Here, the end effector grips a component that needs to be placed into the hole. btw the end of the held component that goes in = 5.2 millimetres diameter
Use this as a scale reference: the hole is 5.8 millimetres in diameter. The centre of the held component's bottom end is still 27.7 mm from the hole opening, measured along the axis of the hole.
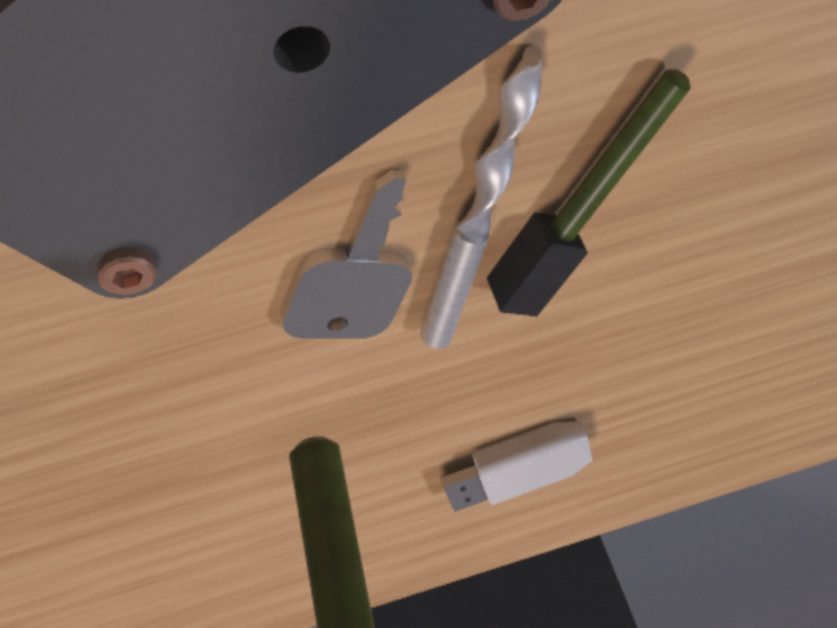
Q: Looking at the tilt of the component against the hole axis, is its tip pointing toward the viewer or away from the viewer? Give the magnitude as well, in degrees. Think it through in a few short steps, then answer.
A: If it were straight, the component would be seen about 59° from end-on
It's seen about 65° from end-on
Its tail end leans 65 - 59 = 6° away from the viewer, so its tip points toward the viewer
Final answer: toward, 6°
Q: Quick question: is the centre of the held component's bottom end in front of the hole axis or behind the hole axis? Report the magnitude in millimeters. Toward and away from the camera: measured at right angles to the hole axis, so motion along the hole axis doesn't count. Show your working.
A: Tip at [312, 443], hole at [302, 49]
Gap along the axis ≈ 27.7 mm
Pushed straight in, it lands at [266, 247]
Its miss has a component of 181.6 px away from the viewer
Scale that way ≈ 6.68 px/mm
Offset = 181.6 / 6.68 = 27.2 mm
Final answer: behind, 27.2 mm
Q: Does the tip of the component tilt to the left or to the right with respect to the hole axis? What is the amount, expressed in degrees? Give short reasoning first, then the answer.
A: Tip at [312, 443]
10 mm back along its center line: [329, 537]
If it were straight, that would be at [333, 531]
The difference has a component of 5.5 px to the left
At about 10.51 px/mm, that's 5.5 / 10.51 = 0.5 mm
Its tail end leans asin(0.5 / 10) = 3° that way, so its tip points to the right
Final answer: right, 3°
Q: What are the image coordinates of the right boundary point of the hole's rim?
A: [329, 43]
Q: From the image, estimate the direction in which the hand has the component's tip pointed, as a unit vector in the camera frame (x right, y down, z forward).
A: [-0.23, -0.80, 0.55]
